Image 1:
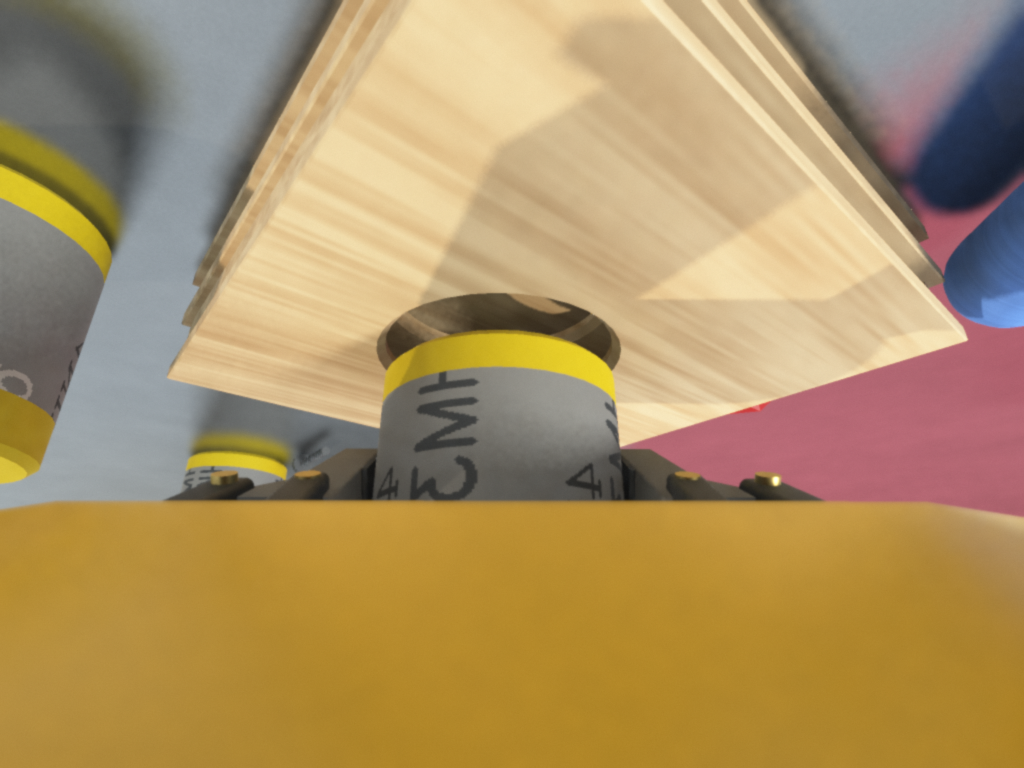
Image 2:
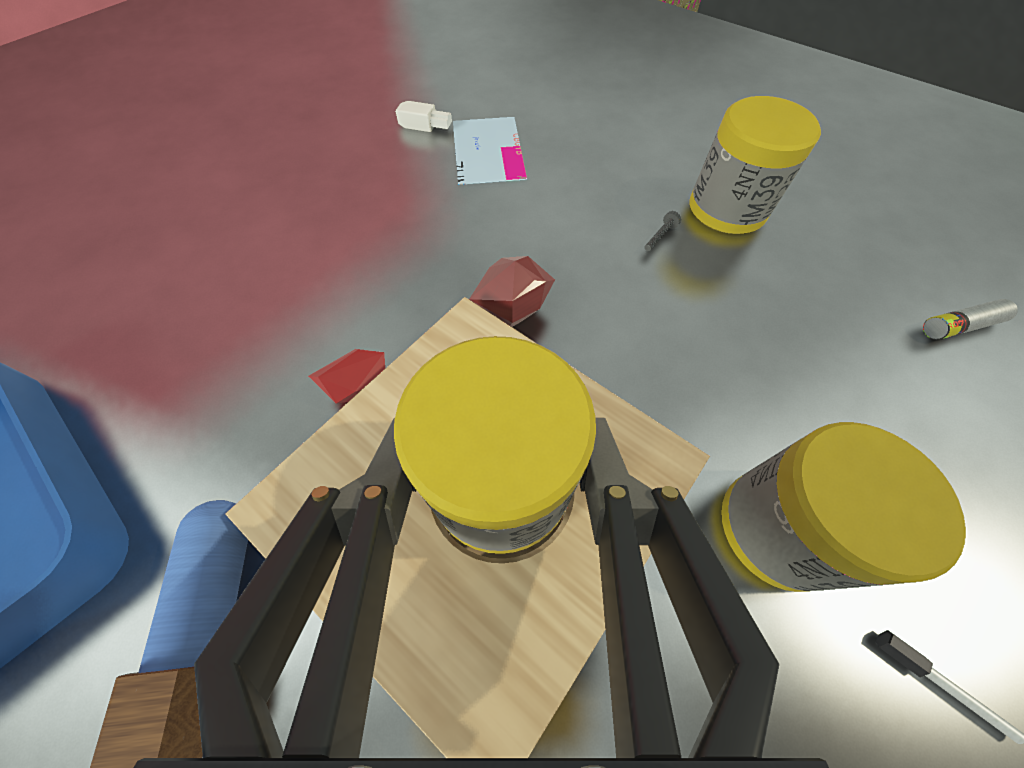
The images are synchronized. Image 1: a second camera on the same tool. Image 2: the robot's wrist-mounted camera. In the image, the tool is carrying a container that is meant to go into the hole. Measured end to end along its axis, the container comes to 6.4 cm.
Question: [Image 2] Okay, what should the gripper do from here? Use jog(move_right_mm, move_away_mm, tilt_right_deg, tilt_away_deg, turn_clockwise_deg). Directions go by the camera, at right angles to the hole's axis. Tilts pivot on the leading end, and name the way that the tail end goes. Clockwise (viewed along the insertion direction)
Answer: jog(0.2, 0.0, 0, 0, 0)
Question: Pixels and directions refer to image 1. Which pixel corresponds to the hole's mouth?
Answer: (499,359)
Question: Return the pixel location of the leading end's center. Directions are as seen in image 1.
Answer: (499,381)
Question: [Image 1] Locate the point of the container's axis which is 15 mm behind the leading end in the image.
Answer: (499,437)
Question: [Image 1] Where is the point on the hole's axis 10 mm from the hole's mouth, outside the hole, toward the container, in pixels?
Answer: (499,395)
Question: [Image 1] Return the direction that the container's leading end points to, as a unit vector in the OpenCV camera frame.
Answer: [0.00, -0.91, 0.41]
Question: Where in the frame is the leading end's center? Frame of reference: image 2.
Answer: (501,480)
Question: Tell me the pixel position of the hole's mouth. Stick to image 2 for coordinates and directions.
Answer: (501,485)
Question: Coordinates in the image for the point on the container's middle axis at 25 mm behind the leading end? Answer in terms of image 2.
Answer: (499,461)
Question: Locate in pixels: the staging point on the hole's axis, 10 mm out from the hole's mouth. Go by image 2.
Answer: (501,478)
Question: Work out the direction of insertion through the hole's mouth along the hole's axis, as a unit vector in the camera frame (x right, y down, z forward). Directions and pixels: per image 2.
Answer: [0.00, 0.48, 0.88]
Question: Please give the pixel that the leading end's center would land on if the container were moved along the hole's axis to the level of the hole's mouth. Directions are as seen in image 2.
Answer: (501,485)
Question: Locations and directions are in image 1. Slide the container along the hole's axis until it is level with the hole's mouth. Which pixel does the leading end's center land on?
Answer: (499,359)
